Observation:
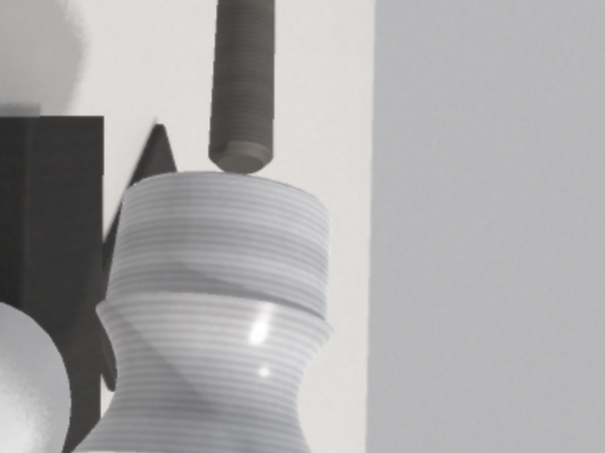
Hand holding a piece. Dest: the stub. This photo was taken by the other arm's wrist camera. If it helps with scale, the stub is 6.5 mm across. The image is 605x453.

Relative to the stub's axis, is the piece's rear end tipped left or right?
left
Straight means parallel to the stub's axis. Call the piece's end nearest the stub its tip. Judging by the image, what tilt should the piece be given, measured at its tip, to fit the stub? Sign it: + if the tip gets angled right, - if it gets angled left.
-3.8°
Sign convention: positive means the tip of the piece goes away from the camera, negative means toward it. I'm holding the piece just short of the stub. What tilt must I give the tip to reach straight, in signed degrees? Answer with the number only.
4.4
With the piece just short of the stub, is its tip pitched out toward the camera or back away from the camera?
Out toward the camera
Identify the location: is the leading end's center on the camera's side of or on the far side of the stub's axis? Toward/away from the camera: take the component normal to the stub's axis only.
camera's side
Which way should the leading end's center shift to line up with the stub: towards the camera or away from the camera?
away
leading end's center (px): (227, 207)
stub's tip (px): (240, 164)
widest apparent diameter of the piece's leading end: 208 px
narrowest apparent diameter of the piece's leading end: 67 px
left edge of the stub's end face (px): (217, 164)
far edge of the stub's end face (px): (239, 174)
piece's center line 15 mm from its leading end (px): (206, 405)
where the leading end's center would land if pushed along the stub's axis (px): (232, 109)
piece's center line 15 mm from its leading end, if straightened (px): (219, 403)
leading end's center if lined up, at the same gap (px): (237, 256)
